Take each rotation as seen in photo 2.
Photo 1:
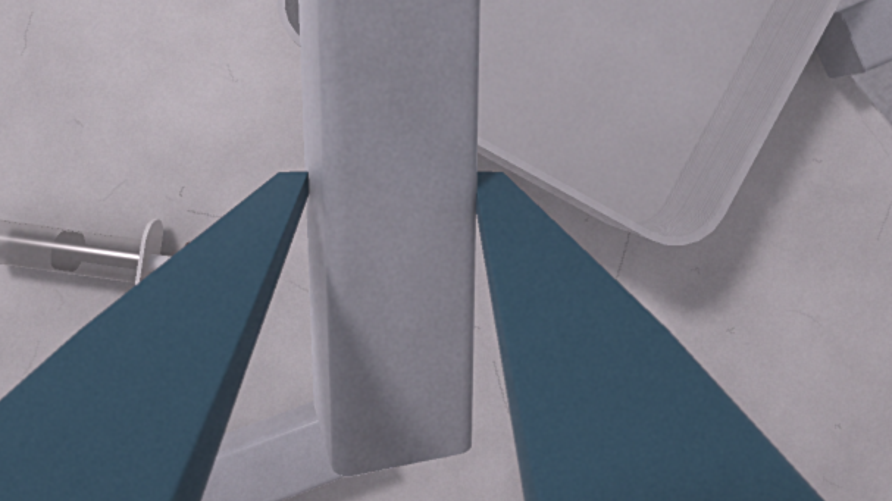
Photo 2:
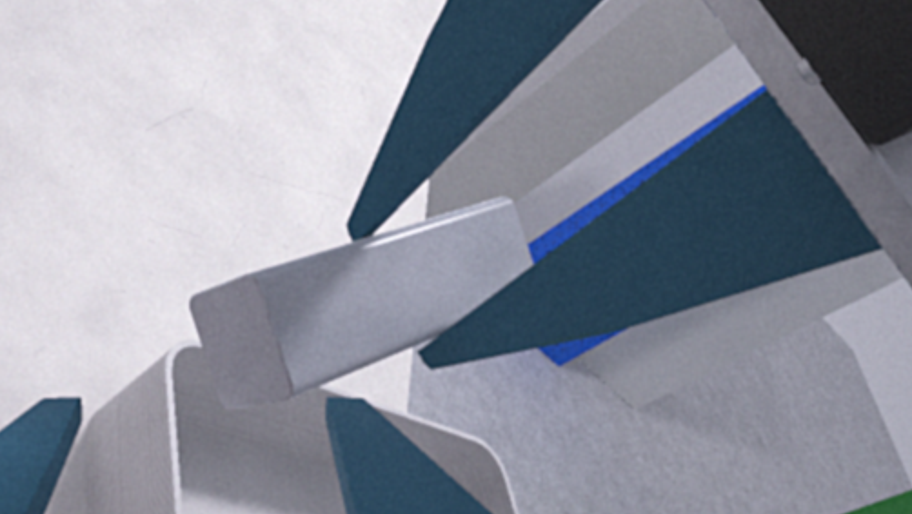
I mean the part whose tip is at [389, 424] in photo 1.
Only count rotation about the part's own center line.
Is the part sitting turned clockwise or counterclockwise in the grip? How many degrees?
Clockwise, 17 deg
